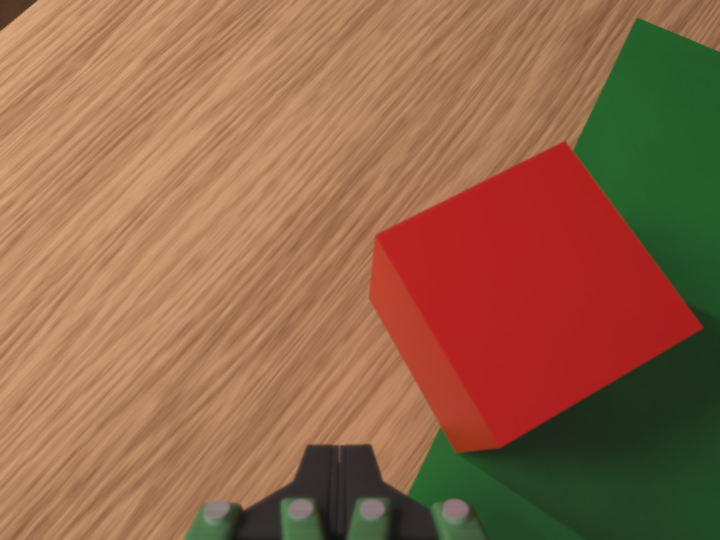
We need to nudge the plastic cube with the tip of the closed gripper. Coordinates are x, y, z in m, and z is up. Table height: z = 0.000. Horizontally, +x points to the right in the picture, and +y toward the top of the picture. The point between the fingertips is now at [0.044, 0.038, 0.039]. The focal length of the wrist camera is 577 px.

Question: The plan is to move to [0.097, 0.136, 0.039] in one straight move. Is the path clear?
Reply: No

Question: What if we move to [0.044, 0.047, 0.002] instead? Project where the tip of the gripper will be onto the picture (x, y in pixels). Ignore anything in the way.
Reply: [342, 446]

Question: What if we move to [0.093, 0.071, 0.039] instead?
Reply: [543, 337]
